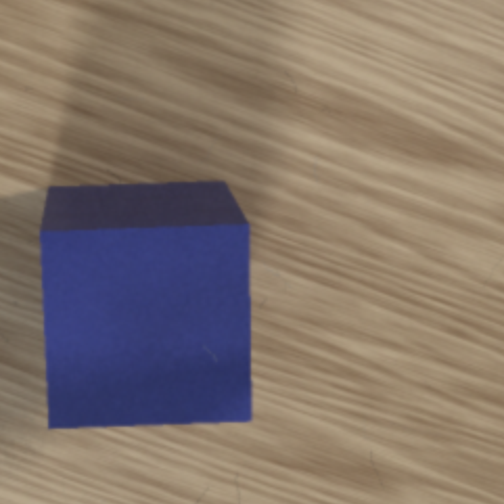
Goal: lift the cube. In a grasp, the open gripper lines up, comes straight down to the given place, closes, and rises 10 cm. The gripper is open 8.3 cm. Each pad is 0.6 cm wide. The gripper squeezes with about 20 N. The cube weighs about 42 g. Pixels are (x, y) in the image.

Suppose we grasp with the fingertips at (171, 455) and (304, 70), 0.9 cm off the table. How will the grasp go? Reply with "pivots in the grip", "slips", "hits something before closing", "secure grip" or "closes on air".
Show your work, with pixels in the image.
Way in: clear.
The fingers overlap it by 2.7 cm from their tips.
They meet a corner or a slope.
That's too steep for friction to hold.
Answer: slips
